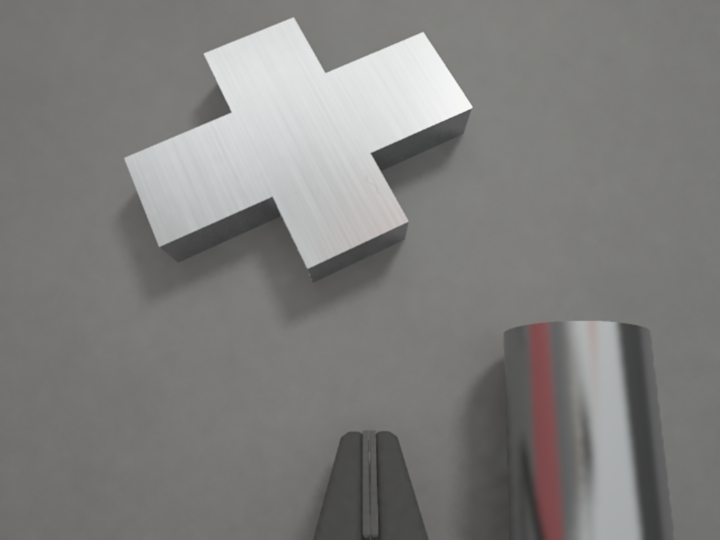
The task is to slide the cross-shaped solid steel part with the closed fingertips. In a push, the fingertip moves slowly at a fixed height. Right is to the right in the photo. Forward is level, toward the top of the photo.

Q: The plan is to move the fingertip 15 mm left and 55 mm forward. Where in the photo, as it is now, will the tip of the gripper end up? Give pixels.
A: [312, 227]

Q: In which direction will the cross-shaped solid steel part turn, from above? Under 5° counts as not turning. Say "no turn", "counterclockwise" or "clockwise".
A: no turn

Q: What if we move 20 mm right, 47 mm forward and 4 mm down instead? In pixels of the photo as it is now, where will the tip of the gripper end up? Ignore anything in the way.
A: [440, 261]

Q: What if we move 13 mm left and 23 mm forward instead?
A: [318, 343]

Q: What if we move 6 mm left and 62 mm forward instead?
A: [347, 205]
